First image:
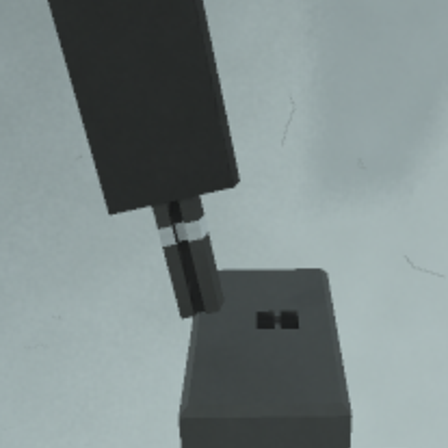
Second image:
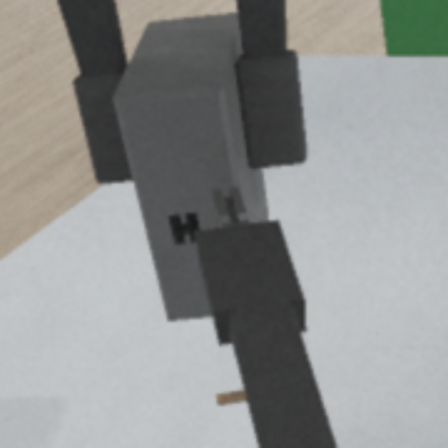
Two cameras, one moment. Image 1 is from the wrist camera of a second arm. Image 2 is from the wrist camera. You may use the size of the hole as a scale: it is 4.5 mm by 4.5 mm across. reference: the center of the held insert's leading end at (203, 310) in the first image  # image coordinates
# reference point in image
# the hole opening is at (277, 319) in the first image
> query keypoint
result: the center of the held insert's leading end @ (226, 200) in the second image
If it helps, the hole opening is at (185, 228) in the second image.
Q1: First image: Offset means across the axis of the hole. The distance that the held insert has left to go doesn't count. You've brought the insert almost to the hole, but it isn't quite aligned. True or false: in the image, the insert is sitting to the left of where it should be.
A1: True
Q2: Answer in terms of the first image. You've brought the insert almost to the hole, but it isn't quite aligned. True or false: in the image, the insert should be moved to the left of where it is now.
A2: False
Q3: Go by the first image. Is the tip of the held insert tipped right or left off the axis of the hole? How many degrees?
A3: 11° right
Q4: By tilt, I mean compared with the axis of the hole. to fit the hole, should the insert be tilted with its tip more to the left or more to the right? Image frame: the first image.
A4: left
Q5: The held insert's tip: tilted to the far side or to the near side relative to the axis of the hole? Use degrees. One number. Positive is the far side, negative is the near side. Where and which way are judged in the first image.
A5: -11
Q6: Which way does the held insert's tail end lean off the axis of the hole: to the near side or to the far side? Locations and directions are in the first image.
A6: far side
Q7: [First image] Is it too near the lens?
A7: Yes
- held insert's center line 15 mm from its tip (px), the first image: (163, 149)
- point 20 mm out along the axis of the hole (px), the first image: (277, 115)
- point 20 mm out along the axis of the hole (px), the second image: (171, 288)
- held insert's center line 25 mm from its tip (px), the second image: (256, 304)
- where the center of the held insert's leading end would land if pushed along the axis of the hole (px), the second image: (228, 191)
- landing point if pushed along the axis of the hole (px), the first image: (205, 340)
